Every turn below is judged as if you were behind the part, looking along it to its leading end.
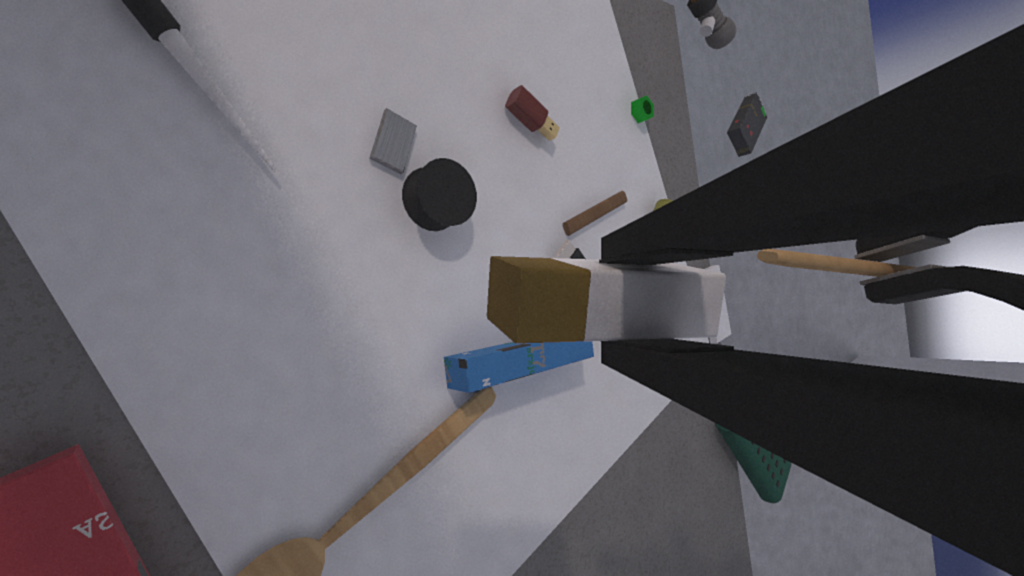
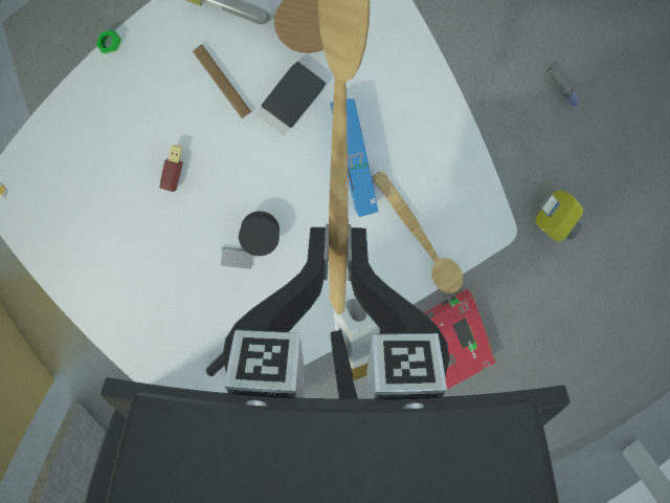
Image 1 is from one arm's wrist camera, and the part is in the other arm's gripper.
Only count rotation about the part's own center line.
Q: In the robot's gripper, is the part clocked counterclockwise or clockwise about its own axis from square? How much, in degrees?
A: counterclockwise, 24°
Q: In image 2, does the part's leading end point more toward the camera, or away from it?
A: away
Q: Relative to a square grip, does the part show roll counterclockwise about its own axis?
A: yes
